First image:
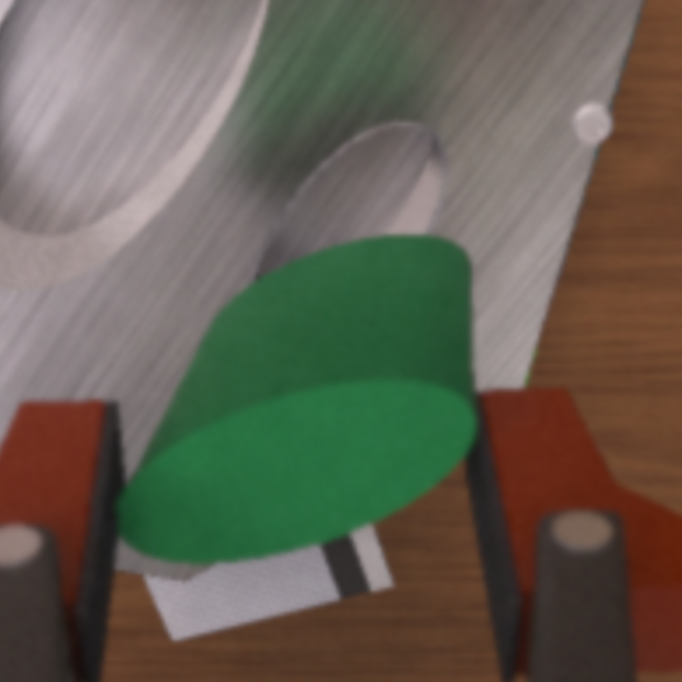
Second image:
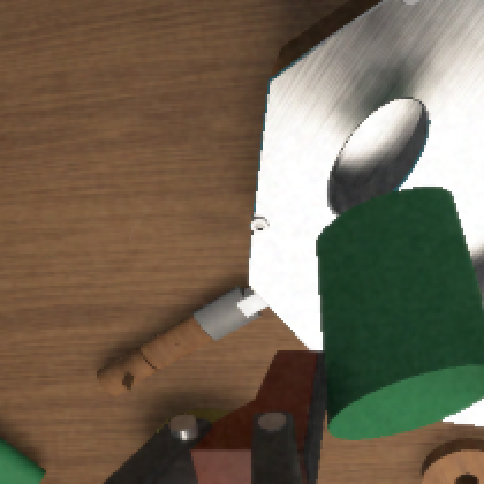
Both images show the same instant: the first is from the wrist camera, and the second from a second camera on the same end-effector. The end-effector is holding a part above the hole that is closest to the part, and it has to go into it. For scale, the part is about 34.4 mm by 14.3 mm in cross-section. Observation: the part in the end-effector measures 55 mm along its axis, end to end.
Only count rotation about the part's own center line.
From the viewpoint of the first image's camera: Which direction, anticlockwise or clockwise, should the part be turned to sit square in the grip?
Clockwise
